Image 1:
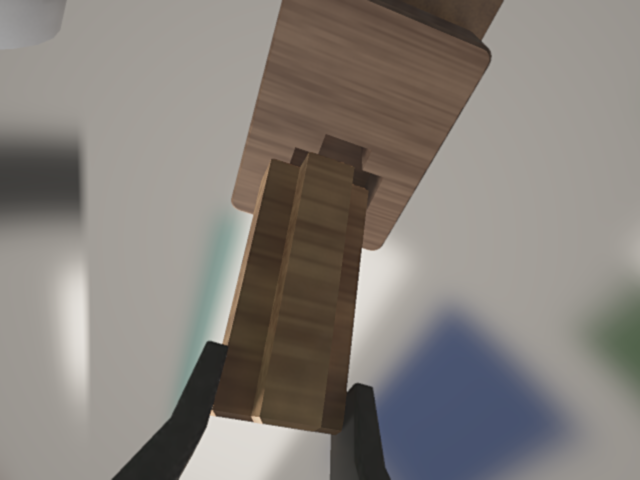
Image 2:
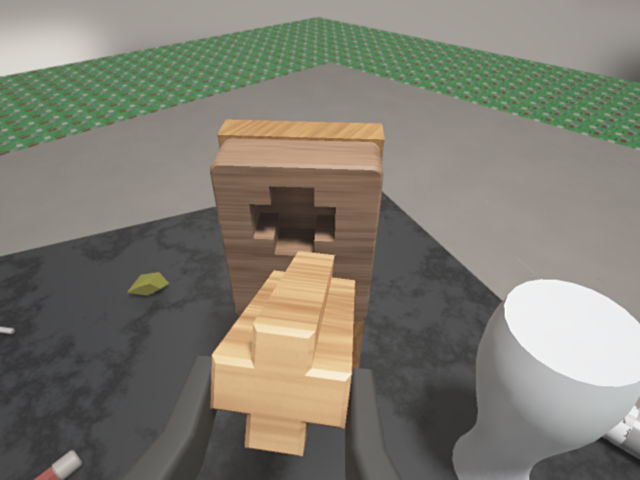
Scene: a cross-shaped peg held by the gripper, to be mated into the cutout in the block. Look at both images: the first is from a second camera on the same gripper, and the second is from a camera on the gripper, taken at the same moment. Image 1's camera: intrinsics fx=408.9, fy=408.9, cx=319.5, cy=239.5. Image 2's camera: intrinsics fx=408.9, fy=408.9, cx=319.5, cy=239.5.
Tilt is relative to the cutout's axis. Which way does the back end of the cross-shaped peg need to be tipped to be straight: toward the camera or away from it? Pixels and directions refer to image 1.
The back end needs to be tipped toward the camera.
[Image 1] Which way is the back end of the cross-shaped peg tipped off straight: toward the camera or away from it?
The back end is tipped away from the camera.
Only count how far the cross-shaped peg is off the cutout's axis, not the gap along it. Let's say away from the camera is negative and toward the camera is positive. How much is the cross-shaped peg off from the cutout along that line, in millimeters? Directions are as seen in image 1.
+14.8 mm
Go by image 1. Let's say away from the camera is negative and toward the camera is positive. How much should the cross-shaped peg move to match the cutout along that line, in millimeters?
-14.8 mm
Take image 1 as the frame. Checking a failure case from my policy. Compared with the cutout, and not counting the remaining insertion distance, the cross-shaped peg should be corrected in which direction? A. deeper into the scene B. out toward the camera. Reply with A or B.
A
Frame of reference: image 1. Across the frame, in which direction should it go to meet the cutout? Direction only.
right
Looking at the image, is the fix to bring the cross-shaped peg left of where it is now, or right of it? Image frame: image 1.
The fix is to bring it right.
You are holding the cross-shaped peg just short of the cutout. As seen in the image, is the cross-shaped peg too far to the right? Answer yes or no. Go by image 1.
No
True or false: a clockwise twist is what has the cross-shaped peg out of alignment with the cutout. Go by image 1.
True
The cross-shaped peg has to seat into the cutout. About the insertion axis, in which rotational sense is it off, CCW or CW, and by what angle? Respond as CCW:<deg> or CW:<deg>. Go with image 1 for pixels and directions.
CW:3
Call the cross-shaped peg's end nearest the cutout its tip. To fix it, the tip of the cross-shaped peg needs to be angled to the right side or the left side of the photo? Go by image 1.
It needs to be angled to the left side.
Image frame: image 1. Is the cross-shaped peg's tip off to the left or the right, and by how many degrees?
The right, 4°
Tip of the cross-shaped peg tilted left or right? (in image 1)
Right
